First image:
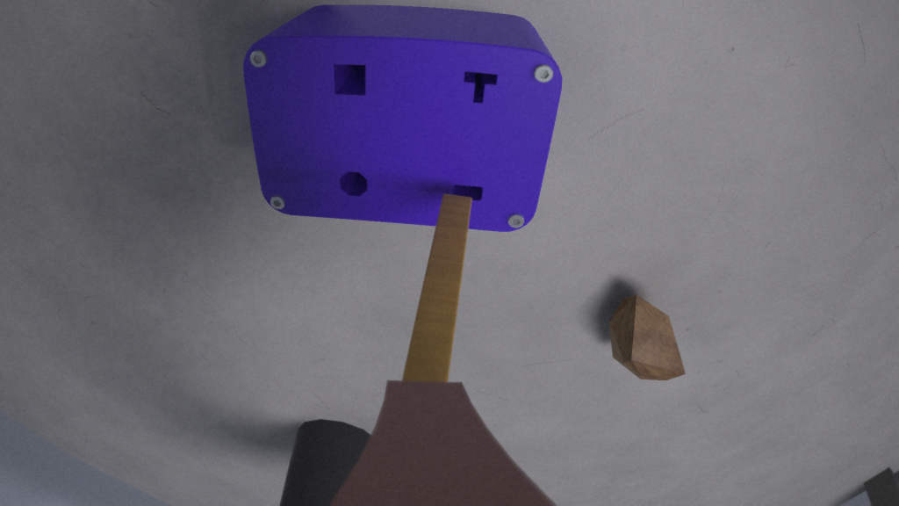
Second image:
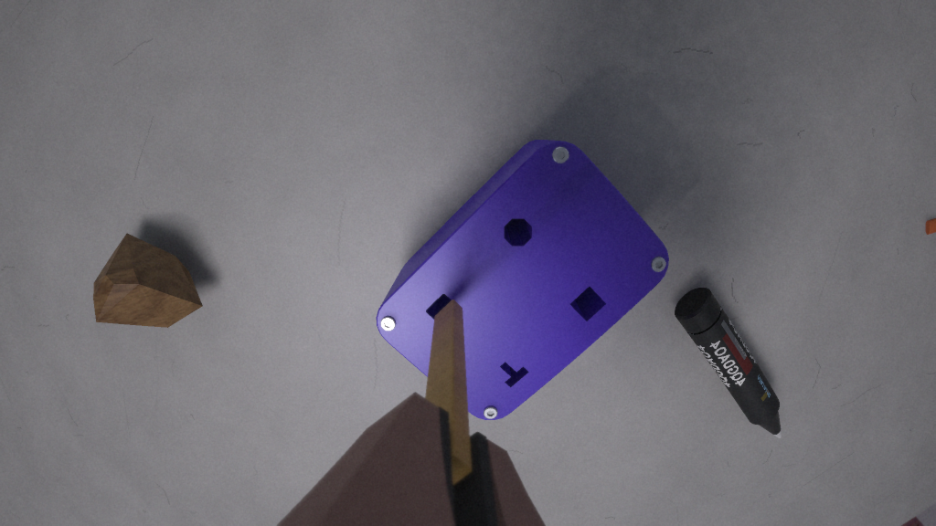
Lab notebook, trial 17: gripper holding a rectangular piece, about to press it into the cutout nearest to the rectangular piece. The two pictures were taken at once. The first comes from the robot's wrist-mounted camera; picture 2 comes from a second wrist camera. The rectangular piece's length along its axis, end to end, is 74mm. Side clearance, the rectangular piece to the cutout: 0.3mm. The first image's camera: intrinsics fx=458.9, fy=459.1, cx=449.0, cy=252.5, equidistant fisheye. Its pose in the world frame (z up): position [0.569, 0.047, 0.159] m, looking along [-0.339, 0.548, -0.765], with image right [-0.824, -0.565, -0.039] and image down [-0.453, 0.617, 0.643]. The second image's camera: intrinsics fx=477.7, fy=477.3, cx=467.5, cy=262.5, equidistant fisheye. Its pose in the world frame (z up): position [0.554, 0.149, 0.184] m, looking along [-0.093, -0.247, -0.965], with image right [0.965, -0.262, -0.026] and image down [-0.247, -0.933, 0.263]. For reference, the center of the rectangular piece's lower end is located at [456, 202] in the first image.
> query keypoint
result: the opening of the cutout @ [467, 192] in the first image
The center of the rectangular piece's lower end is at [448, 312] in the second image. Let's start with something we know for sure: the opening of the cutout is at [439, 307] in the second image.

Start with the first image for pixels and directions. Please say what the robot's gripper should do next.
Swing the rectangular piece's tail end 4° right, pivoting on its leading end. Shift the rectangular piece 3 mm right and 2 mm away from the camera. Then slide it straight in.
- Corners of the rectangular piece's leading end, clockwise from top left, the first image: [443, 193], [472, 197], [470, 210], [441, 206]
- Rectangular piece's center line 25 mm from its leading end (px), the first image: [446, 262]
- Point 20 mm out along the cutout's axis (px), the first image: [467, 236]
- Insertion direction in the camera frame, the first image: [0.04, -0.64, 0.76]
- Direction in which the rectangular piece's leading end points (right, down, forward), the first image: [0.11, -0.63, 0.77]
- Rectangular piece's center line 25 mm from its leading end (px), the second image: [447, 346]
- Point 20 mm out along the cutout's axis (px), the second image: [433, 333]
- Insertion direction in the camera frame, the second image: [0.03, -0.26, 0.96]
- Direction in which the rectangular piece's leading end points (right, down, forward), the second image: [-0.03, -0.22, 0.98]
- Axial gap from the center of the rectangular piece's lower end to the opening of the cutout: 7 mm
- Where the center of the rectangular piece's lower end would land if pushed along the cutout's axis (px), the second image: [450, 304]
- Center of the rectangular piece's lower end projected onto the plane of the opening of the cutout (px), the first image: [457, 187]
